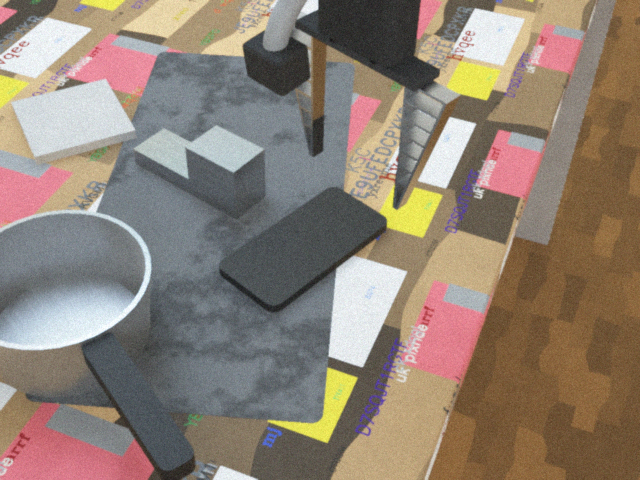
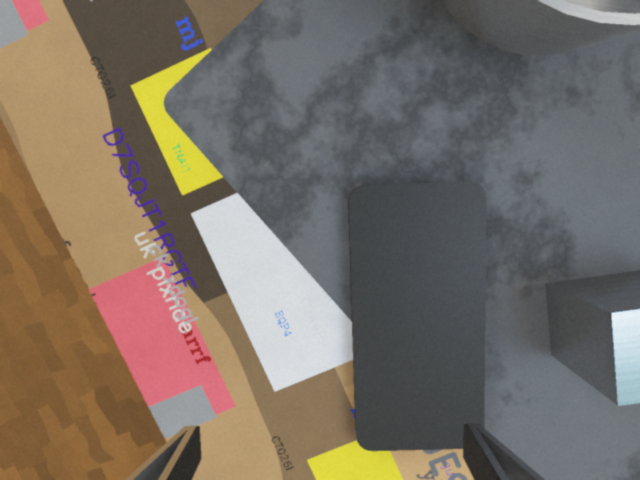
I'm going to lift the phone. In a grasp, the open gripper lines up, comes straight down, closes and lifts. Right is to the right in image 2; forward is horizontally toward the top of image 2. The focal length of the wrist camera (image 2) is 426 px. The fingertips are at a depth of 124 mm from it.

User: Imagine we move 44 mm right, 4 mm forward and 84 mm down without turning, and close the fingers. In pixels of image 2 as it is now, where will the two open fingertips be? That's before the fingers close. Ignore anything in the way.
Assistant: [342, 331] and [499, 329]

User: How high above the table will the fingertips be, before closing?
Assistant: 14 mm

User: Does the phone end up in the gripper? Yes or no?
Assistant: No

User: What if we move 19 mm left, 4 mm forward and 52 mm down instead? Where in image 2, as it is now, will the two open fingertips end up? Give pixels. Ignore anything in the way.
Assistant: [191, 356] and [376, 354]

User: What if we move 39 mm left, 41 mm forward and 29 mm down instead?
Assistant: [110, 281] and [328, 278]
